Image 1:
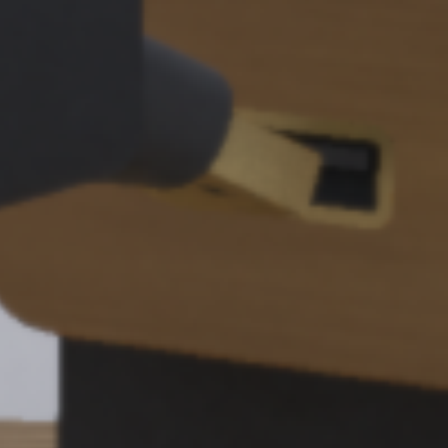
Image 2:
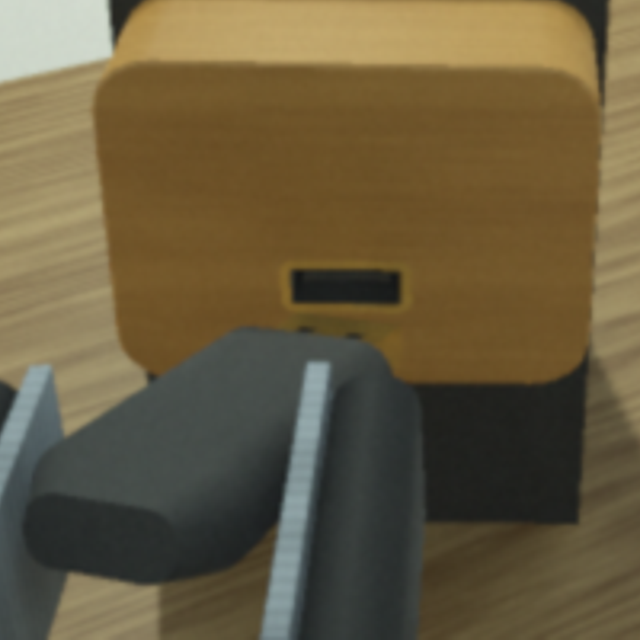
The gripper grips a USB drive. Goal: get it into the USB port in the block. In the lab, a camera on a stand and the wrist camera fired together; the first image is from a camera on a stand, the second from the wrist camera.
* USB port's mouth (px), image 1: (299, 167)
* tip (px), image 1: (250, 182)
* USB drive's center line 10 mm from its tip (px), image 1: (152, 135)
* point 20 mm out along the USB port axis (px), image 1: (151, 213)
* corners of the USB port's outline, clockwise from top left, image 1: (221, 122), (380, 141), (378, 213), (219, 193)
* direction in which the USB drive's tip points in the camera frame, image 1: [0.58, 0.37, 0.72]
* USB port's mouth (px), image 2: (346, 286)
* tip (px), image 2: (348, 339)
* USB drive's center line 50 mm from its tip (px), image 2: (103, 535)
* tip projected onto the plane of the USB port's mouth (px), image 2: (356, 283)
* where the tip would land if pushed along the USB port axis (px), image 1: (313, 163)

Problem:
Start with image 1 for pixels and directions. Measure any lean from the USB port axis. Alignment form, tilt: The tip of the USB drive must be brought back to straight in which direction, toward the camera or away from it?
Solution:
The tip must be brought back 6° away from the camera.

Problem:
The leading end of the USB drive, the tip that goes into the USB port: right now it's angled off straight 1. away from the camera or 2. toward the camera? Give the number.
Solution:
2

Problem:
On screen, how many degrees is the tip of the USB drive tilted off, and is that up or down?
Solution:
29°, down

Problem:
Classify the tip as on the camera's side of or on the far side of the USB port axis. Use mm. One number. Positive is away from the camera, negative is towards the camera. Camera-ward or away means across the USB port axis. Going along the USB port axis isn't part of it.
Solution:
-1.2

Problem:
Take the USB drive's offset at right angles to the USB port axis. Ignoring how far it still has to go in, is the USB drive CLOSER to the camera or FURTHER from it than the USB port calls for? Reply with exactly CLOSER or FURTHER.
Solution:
CLOSER
